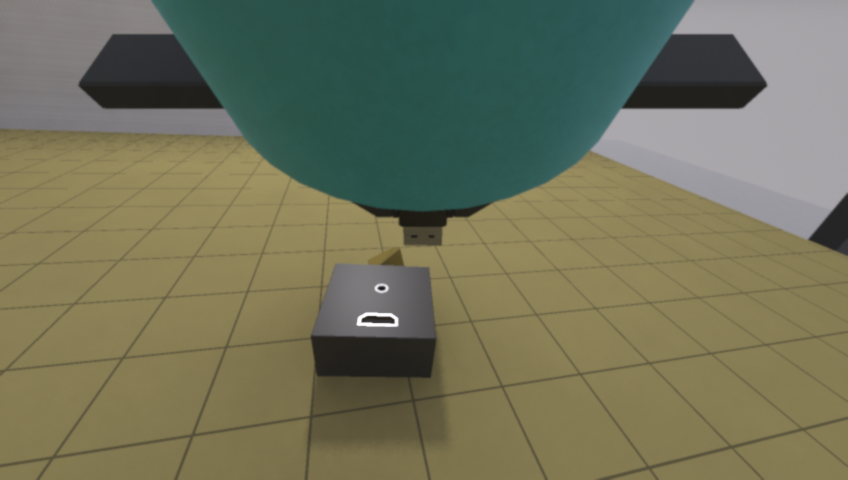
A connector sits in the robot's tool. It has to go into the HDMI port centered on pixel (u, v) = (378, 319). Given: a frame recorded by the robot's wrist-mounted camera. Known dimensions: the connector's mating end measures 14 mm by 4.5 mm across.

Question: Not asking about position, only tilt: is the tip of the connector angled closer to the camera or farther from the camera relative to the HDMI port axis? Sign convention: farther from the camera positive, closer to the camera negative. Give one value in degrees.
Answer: 5
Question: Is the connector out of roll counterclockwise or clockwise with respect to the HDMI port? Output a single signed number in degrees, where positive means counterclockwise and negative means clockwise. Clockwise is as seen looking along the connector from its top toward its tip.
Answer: -2
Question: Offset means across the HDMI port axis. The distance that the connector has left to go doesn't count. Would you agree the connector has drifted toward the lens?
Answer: No
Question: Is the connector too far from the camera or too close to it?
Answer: Too far from the camera, by 3.3 mm.
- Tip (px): [422, 242]
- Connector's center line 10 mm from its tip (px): [422, 219]
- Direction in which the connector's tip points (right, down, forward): [0.00, 0.80, 0.61]
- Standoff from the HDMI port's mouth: 37.1 mm
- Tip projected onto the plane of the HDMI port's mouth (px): [416, 315]
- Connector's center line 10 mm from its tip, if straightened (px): [425, 218]
